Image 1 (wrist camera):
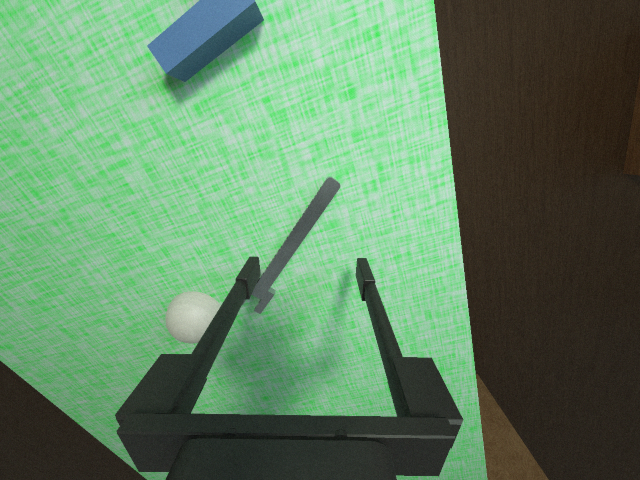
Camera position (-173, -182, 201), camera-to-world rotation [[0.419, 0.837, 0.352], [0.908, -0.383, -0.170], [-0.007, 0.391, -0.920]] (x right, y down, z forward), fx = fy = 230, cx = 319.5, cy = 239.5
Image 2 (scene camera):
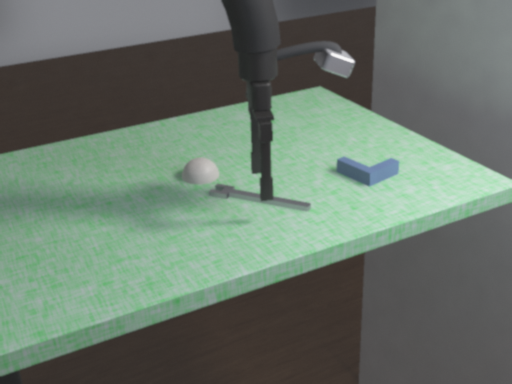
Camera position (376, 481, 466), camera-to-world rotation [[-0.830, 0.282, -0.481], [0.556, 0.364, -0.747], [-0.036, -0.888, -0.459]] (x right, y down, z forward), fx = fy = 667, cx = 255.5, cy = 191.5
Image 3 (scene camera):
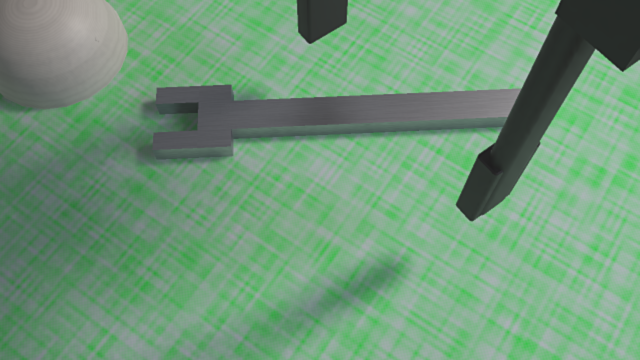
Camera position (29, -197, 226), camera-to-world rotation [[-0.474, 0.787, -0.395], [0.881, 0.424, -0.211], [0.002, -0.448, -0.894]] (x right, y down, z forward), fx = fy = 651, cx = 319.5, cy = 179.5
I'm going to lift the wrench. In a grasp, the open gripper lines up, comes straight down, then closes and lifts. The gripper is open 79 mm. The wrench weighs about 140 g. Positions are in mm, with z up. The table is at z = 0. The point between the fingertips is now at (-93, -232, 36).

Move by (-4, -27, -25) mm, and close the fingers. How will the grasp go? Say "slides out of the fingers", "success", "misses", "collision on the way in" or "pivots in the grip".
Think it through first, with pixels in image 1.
Open fingertips: (239, 260) and (324, 261)
Their height above the table: 11 mm
Way in: clear.
Between the pads: nothing. They close 3 mm short of it.
Answer: misses
